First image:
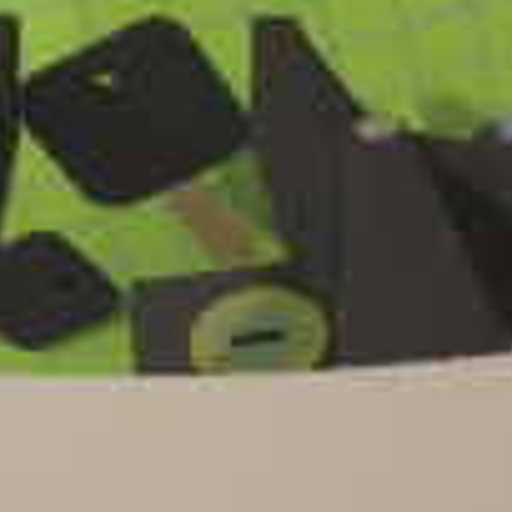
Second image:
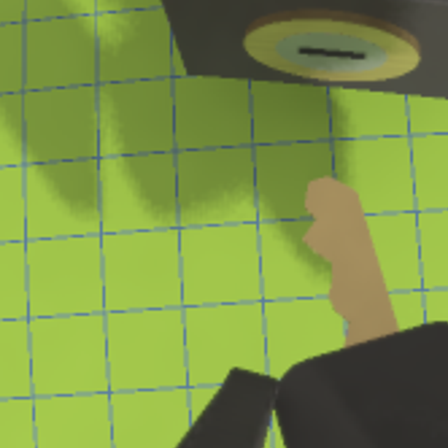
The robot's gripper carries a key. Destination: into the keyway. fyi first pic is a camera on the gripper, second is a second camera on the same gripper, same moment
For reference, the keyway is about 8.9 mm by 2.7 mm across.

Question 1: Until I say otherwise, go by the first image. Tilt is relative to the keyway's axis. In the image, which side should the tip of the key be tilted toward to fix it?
Left
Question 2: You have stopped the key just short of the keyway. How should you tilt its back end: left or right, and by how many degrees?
Right, 22°
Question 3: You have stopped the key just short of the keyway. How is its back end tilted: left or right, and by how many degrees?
Left, 22°
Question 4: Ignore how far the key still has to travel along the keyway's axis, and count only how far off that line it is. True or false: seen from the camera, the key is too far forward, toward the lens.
False
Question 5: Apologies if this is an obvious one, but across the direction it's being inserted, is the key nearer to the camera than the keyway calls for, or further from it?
further
